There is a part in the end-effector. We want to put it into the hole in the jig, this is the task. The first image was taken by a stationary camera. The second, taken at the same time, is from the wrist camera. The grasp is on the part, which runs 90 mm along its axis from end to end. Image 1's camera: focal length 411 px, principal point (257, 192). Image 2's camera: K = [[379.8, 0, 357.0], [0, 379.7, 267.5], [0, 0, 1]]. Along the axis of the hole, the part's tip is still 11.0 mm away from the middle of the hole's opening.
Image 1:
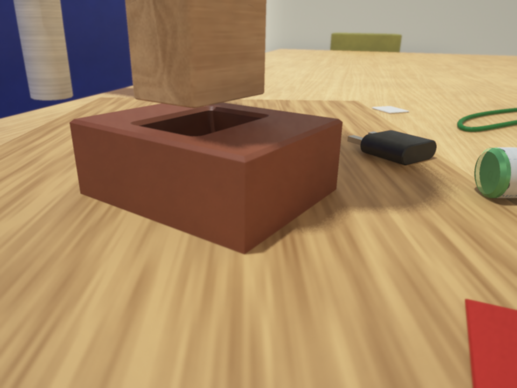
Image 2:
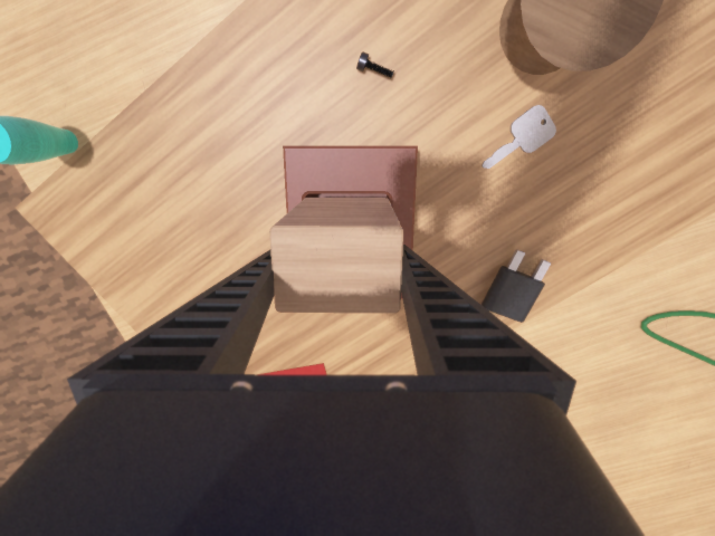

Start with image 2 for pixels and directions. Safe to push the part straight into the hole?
Yes. It's lined up and straight, so push it straight in.
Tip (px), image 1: (202, 96)
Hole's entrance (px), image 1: (203, 118)
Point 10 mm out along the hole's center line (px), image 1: (202, 98)
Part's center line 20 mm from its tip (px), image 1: (201, 52)
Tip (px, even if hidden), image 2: (346, 227)
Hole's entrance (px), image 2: (347, 224)
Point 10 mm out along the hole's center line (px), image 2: (346, 227)
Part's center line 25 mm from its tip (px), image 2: (344, 236)
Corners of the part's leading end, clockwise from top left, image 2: (304, 198), (388, 198), (386, 255), (306, 255)
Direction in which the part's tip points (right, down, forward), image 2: [0.02, -0.30, 0.95]
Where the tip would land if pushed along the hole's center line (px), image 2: (347, 224)
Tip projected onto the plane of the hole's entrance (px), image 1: (203, 118)
